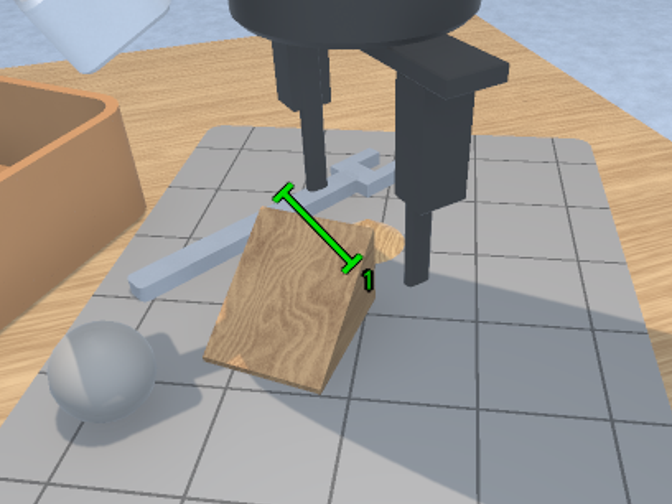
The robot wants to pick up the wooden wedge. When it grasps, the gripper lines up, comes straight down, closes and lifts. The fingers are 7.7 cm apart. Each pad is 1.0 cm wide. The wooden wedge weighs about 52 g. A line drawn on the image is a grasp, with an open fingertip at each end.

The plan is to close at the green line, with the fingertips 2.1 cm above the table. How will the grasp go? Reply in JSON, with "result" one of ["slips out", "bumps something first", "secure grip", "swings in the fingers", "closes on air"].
{"result": "bumps something first"}
